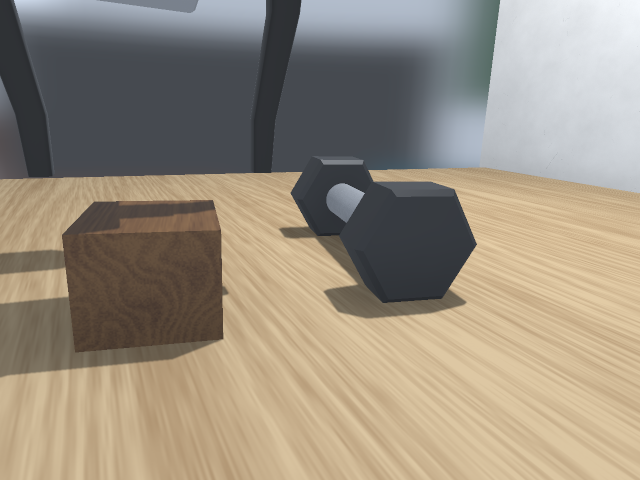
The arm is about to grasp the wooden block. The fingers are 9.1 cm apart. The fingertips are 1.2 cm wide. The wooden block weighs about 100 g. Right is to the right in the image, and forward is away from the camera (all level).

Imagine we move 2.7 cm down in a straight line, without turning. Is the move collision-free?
Yes.
